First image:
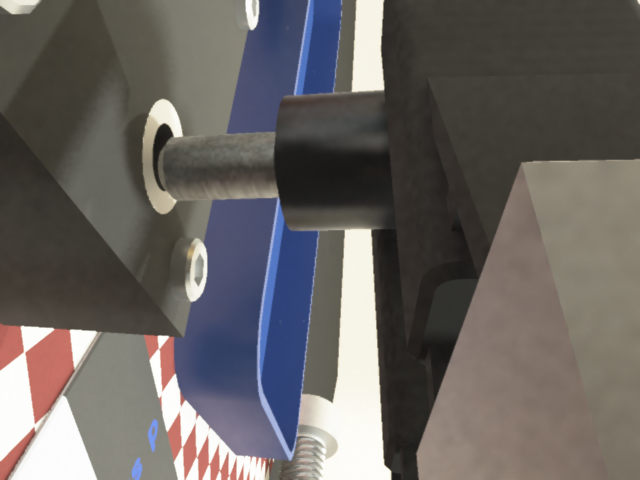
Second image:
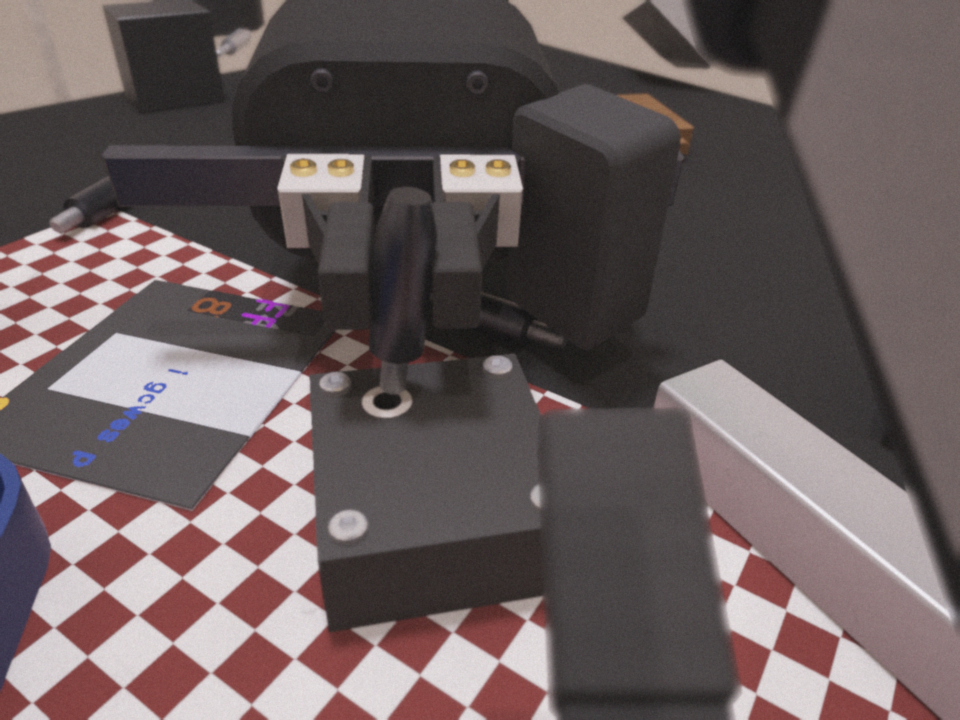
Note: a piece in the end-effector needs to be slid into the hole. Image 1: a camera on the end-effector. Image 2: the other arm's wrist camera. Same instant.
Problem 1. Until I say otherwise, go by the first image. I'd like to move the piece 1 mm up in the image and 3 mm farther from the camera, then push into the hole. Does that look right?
No. Swing the piece's rear end 5° down in the image and 4° farther from the camera, pivoting on its tip. Then make that move, and push it straight in.
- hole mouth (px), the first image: (164, 157)
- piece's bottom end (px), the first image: (167, 169)
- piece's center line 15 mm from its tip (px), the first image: (338, 162)
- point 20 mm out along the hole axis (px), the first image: (383, 166)
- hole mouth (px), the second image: (387, 401)
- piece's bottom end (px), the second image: (392, 388)
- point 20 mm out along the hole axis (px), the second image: (382, 321)
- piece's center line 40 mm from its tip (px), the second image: (408, 217)
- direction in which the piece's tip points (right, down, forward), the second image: [-0.14, 0.79, 0.59]
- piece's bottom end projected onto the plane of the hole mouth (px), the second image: (392, 393)
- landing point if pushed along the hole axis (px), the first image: (153, 168)
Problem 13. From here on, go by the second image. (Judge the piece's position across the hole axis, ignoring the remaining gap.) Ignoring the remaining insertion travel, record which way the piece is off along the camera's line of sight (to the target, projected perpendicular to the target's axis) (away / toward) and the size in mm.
Away, 2 mm
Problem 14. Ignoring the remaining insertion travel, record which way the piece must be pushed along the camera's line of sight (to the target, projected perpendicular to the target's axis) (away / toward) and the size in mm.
Toward, 2 mm
